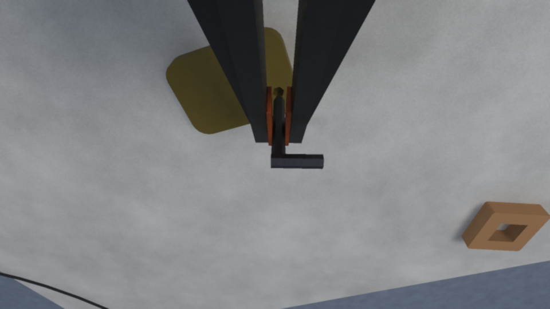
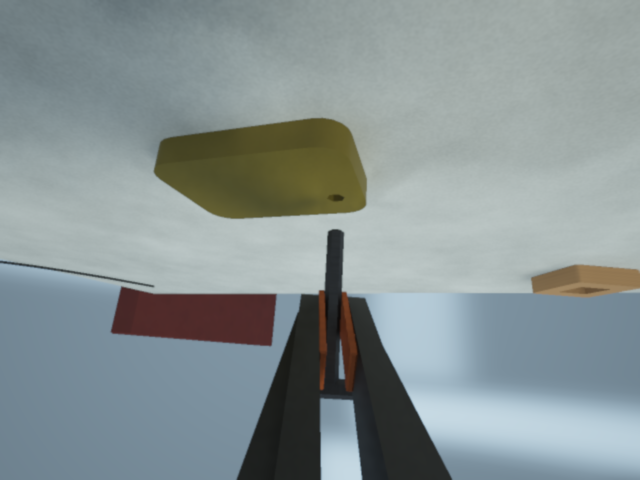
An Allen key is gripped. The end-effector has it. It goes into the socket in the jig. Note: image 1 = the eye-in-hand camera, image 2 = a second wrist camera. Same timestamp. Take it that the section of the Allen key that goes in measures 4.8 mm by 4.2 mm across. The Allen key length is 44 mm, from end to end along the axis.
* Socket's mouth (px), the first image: [278, 92]
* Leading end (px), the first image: [279, 100]
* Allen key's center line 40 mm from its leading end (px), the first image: [278, 158]
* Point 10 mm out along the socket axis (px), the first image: [278, 102]
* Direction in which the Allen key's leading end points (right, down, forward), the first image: [0.02, -0.62, 0.79]
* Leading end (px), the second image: [335, 231]
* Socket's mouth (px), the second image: [335, 198]
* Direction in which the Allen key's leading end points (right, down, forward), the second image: [0.06, -0.95, 0.30]
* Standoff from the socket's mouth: 0.011 m
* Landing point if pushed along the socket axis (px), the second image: [337, 195]
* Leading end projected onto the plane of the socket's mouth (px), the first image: [279, 88]

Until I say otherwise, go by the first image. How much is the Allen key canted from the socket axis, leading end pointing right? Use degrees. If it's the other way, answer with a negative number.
0.0

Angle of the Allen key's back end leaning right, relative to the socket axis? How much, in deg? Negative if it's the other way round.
0.0

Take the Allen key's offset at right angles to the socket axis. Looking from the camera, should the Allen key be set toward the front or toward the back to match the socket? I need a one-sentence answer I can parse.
It should be set toward the back.

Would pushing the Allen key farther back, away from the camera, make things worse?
No

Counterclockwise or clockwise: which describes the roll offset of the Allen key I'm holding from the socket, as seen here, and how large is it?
Clockwise, 18.5°.
